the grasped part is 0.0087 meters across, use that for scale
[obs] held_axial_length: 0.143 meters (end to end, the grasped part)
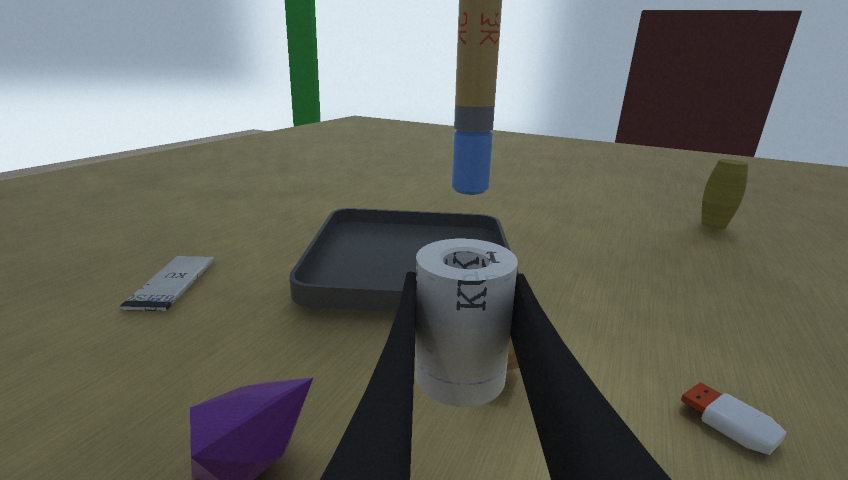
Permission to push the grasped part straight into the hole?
Yes. It's lined up and straight, so slide it straight in.
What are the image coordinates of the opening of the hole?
[466, 257]
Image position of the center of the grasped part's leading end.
[470, 190]
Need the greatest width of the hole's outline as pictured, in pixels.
47 px
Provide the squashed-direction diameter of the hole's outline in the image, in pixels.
19 px
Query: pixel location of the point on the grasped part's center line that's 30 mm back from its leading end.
[477, 52]
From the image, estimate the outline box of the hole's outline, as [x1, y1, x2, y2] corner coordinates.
[443, 248, 490, 267]
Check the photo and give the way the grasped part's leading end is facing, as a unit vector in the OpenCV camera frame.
[-0.01, 0.92, 0.39]
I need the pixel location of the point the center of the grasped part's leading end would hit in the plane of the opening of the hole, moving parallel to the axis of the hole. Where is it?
[466, 257]
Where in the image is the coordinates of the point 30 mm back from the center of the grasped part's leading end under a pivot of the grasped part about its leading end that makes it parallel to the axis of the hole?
[477, 52]
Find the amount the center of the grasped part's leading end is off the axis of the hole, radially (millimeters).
0.0 mm
